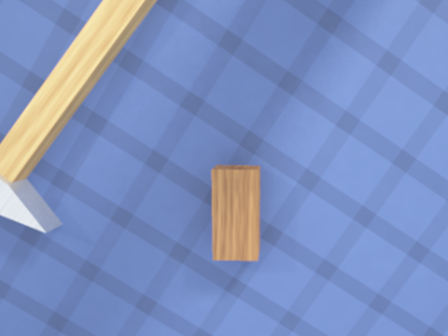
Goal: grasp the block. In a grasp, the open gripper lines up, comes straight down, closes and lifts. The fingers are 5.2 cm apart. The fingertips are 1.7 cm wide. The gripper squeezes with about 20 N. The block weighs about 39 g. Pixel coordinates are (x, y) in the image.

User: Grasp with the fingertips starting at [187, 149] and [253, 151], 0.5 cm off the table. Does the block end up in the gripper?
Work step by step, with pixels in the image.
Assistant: Way in: clear.
Between the pads: nothing. They close 0.3 cm to the side of it.
Answer: No.
